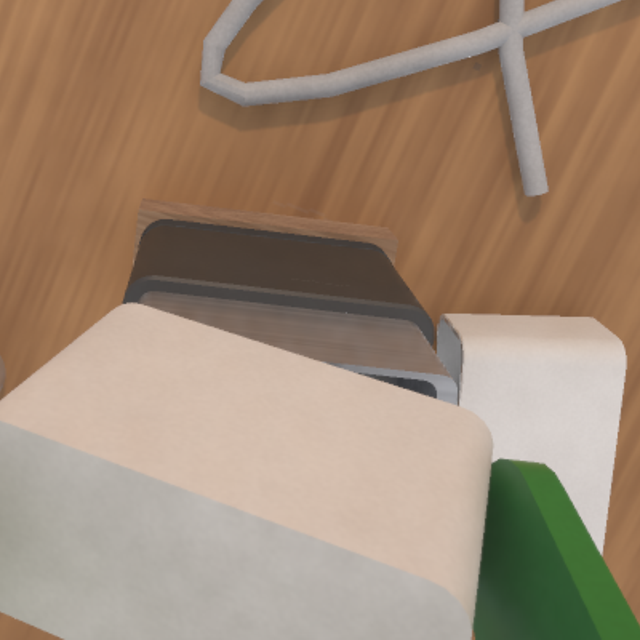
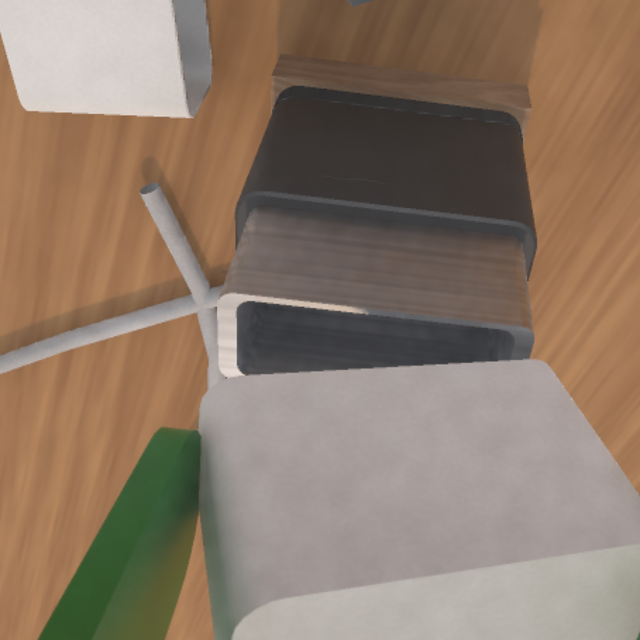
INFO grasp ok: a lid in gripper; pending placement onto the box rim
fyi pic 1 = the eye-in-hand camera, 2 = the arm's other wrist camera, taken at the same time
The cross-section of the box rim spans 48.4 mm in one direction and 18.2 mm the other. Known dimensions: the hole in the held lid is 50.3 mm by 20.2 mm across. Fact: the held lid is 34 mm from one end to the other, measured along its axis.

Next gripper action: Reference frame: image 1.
Swing the lid's rear end 20° to the right, pivoting on its leading end. Roll it 4° anticlockwise, as seen from its rear end. Shift the lid 0.0014 m to the right and 0.0040 m away from the viewer. Then guide it straight on.
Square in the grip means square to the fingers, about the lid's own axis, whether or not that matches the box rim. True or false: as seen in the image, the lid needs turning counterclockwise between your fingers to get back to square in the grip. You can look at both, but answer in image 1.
True
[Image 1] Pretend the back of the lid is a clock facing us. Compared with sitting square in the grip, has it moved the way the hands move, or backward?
It has moved the way the hands move, 3°.
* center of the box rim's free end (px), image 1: [286, 417]
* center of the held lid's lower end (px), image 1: [278, 428]
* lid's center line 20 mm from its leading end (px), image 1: [230, 512]
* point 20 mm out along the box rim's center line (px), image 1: [299, 486]
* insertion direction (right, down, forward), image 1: [-0.02, -0.20, 0.98]
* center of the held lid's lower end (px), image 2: [382, 426]
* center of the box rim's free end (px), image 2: [373, 354]
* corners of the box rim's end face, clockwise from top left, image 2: [216, 291], [538, 328], [514, 411], [219, 378]
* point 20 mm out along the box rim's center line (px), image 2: [362, 454]
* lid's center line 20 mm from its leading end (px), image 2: [424, 533]
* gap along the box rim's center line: 0.0115 m
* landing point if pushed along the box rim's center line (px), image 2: [386, 371]
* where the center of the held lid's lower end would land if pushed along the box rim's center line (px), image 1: [272, 393]
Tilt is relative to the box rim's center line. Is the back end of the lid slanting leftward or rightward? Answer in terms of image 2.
It slants rightward.
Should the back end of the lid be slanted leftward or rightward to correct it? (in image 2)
It should be slanted leftward.
